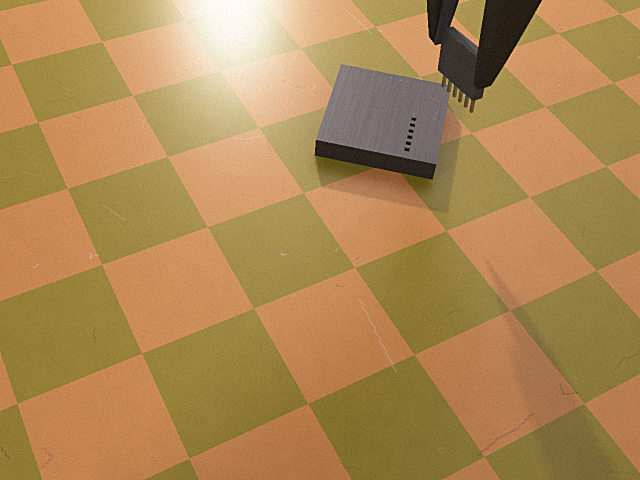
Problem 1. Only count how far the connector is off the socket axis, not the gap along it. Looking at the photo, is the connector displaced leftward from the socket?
No
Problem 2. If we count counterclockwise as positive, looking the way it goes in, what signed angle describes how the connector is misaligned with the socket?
41°
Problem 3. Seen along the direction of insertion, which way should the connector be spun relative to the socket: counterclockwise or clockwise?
It should be spun clockwise.
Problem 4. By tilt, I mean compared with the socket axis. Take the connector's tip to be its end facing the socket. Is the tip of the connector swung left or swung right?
It's swung right.
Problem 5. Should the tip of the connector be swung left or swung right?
It should be swung left.
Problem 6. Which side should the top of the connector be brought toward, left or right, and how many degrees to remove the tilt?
Right, 4°
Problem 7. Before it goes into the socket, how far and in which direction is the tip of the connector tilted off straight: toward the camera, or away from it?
5° toward the camera
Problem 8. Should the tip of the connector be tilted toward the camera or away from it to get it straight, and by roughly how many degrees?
Away from the camera, 5°
